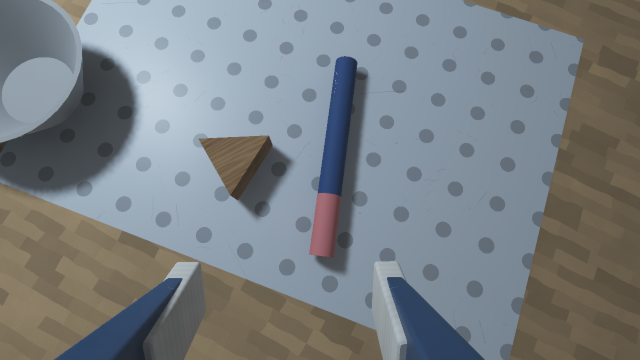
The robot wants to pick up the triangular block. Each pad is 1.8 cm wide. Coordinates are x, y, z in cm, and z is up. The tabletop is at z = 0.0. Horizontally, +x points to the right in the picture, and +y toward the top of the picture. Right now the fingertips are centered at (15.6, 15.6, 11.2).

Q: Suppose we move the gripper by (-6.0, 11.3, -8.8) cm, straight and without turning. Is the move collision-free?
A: Yes.
